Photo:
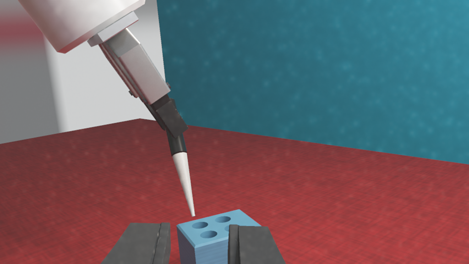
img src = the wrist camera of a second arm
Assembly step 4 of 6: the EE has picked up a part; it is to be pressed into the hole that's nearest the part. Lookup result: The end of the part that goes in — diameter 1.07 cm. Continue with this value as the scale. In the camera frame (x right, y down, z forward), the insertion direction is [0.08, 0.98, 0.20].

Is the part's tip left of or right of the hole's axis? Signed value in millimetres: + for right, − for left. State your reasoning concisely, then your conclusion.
Leading end at (193, 216), hole at (200, 225)
Gap along the axis ≈ 7.5 mm
Pushed straight in, it lands at (194, 226)
Its miss has a component of 5.6 px left
Scale that way ≈ 1.45 px/mm
Offset = 5.6 / 1.45 = 3.9 mm
Final answer: -3.9
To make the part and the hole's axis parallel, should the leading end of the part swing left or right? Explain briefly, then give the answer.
Leading end at (193, 216)
50 mm back along its center line: (178, 149)
If it were straight, that would be at (186, 146)
The difference has a component of 8.9 px left
At about 1.44 px/mm, that's 8.9 / 1.44 = 6.2 mm
Its rear end leans asin(6.2 / 50) = 7° that way, so its leading end points right
Final answer: Left
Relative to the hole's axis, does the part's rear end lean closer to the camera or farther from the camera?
Farther
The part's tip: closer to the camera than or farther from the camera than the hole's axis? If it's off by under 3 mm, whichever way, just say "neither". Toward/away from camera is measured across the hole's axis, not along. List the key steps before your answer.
Leading end at (193, 216), hole at (200, 225)
Gap along the axis ≈ 7.5 mm
Pushed straight in, it lands at (194, 226)
Its miss has a component of 0.6 px closer to the camera
Scale that way ≈ 0.59 px/mm
Offset = 0.6 / 0.59 = 1.0 mm
Final answer: neither
